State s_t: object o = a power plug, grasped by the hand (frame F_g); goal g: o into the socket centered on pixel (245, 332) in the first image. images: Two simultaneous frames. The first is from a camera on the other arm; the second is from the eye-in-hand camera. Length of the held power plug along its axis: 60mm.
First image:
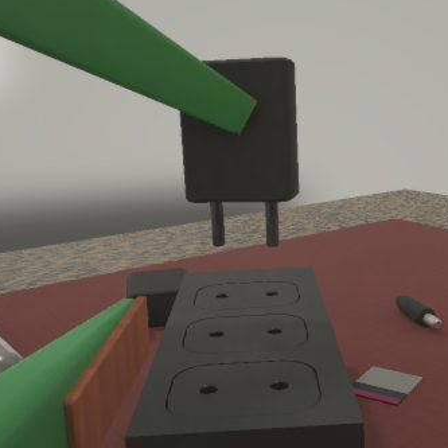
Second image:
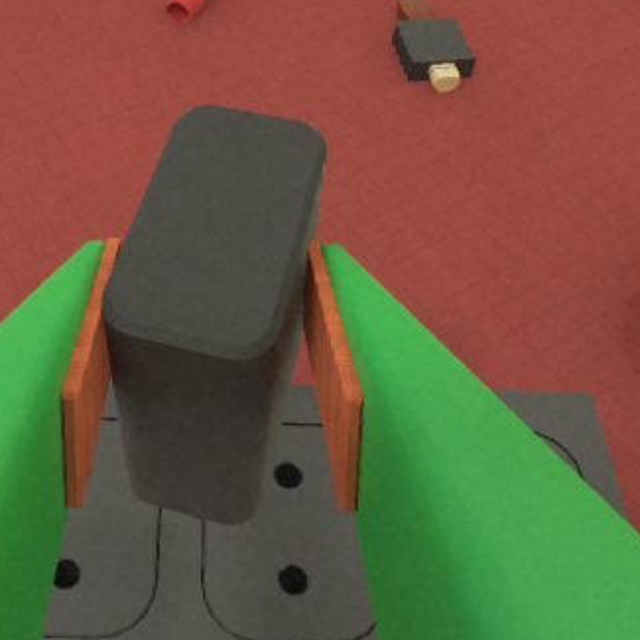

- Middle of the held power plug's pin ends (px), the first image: (245, 245)
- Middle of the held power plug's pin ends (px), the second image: (217, 451)
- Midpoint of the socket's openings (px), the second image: (291, 524)
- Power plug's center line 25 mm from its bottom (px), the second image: (219, 371)
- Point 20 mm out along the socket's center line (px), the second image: (302, 475)
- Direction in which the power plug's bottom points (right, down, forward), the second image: [0.01, 0.68, 0.73]
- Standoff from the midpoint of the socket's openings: 25.6 mm
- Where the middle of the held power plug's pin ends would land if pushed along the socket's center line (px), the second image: (212, 516)
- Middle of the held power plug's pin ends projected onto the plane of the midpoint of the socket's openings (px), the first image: (249, 317)
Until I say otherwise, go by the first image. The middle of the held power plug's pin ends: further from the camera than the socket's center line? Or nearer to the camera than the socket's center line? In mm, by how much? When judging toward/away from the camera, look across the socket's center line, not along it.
Further, 14.3 mm
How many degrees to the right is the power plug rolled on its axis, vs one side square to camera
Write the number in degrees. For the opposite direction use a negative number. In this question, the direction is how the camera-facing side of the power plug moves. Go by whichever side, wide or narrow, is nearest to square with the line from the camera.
-16
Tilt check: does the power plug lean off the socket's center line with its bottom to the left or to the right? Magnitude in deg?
0°
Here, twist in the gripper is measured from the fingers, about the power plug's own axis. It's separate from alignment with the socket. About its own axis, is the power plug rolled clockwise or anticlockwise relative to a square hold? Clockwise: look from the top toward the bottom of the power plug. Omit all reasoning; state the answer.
Clockwise
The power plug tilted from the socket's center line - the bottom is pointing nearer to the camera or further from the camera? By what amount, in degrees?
Nearer, 2°
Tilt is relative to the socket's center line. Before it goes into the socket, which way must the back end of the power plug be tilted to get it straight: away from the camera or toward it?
The back end must be tilted 2° toward the camera.
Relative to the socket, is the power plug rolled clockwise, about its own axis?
Yes
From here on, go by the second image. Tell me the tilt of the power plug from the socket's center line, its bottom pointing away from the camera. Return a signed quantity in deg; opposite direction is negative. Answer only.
0
